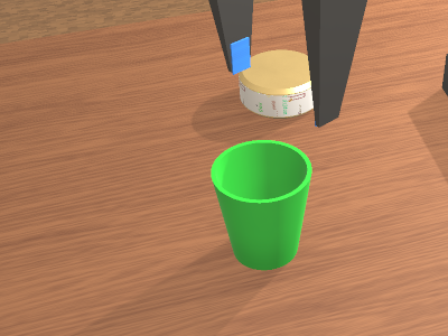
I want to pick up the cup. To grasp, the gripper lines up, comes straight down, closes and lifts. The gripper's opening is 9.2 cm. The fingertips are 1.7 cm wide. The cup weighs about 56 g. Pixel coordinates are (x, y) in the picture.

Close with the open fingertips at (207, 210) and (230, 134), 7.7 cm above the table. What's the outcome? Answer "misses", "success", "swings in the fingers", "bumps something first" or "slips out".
slips out
